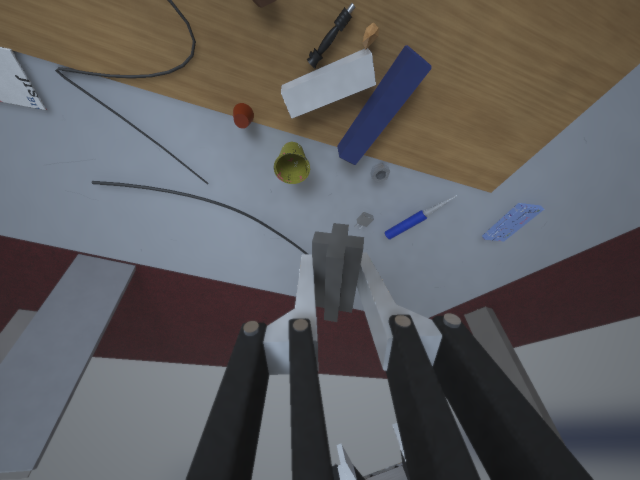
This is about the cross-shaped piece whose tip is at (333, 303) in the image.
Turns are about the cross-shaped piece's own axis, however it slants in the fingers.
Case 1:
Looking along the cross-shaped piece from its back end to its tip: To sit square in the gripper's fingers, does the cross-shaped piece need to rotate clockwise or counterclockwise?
Counterclockwise

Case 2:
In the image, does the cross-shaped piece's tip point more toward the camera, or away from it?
Away

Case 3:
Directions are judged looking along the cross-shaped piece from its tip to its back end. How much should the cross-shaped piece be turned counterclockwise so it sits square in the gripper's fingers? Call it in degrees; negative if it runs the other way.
-14

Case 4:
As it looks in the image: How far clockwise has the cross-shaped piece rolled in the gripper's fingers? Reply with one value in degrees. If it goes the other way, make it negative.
+14
